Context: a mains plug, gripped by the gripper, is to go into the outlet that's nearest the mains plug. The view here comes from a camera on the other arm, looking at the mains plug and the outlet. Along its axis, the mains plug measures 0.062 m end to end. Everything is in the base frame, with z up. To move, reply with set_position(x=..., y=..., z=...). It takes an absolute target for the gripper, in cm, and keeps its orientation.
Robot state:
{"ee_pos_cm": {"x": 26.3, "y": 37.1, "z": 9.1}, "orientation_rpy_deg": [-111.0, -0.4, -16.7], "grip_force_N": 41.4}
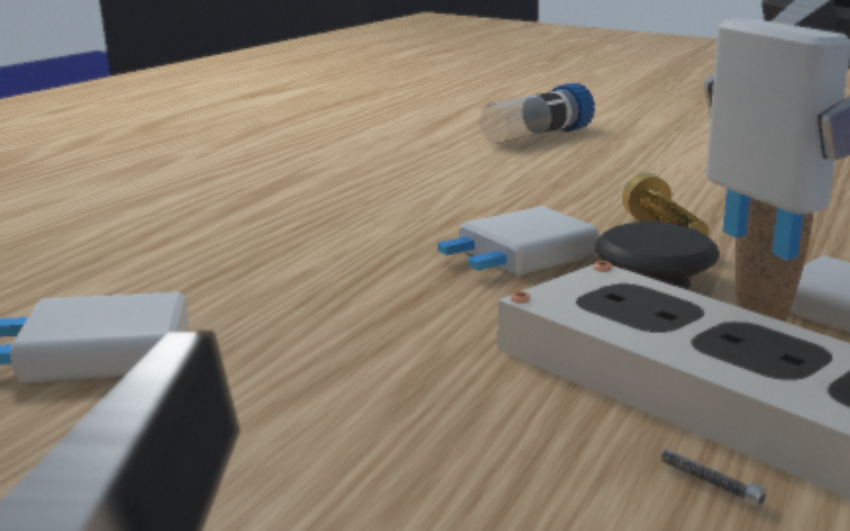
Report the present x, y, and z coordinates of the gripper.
{"x": 26.3, "y": 37.1, "z": 9.1}

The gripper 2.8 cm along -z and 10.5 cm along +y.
set_position(x=26.3, y=47.6, z=6.3)
